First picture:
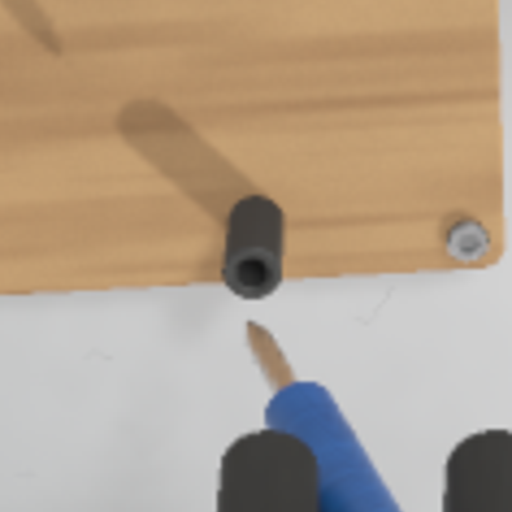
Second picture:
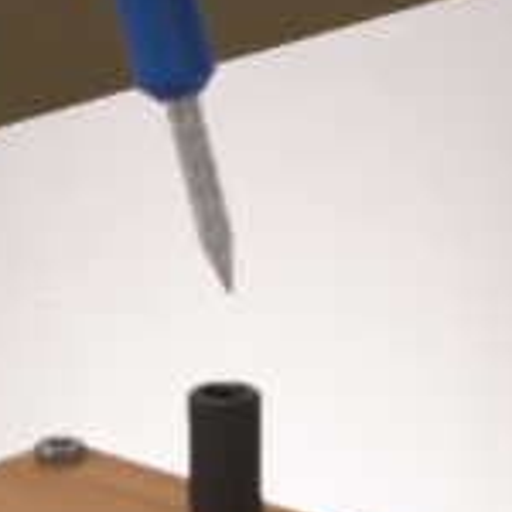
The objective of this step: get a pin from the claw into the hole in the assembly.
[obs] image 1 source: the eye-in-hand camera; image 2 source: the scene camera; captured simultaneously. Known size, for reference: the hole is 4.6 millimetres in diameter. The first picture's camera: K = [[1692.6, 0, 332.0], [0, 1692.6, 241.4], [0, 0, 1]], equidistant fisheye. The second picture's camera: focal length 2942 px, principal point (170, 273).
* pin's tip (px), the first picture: (248, 320)
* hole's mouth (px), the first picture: (251, 274)
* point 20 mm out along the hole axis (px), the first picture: (245, 351)
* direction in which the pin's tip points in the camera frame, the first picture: [-0.30, -0.43, 0.85]
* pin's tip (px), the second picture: (230, 294)
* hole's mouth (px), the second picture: (224, 390)
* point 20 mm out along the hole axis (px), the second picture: (221, 211)
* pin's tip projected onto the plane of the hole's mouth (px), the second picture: (231, 388)
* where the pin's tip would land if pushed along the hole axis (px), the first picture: (251, 281)
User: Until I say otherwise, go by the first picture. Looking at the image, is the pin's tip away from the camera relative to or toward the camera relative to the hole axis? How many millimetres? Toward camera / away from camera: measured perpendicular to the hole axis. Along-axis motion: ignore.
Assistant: 1.1 mm away
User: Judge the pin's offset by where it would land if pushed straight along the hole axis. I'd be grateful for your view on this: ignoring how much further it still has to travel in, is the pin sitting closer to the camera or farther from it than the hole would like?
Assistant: farther
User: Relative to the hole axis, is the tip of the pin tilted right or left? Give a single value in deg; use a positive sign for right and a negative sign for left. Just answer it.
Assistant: -17
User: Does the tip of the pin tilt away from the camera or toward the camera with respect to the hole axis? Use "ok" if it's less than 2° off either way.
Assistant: away
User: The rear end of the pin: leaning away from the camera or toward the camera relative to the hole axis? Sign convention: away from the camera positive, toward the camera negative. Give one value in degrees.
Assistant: -3
